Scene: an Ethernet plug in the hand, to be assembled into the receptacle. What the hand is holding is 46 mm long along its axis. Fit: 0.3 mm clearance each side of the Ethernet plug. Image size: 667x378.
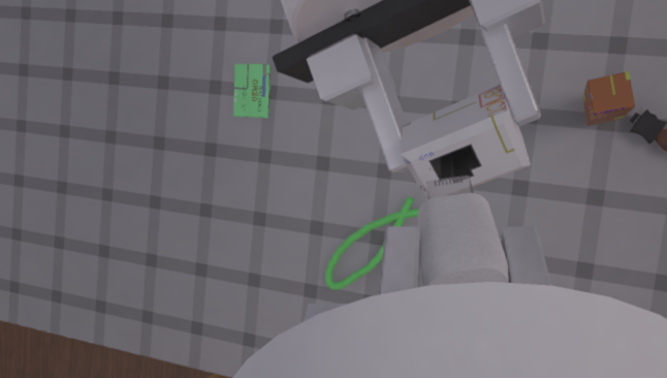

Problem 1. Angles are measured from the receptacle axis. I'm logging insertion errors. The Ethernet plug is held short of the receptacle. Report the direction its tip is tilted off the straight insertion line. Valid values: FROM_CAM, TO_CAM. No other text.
FROM_CAM
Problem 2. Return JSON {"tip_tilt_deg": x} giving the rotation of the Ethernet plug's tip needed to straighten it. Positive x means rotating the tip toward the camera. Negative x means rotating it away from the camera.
{"tip_tilt_deg": 8}
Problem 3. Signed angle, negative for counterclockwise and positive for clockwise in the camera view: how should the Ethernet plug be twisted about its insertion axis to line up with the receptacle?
-18°
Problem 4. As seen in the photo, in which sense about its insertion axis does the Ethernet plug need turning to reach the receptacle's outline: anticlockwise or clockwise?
anticlockwise
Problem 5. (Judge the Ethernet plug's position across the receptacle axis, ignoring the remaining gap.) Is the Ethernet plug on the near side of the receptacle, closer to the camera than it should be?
No
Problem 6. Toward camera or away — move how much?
0.9 mm toward the camera.
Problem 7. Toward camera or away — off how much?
0.9 mm away from the camera.
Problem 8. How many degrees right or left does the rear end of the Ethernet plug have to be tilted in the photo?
4° left.
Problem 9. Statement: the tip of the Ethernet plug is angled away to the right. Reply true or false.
false
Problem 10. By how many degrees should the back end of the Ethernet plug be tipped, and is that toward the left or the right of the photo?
4°, toward the left.
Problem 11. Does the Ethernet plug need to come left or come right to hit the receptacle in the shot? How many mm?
Right, 2.2 mm
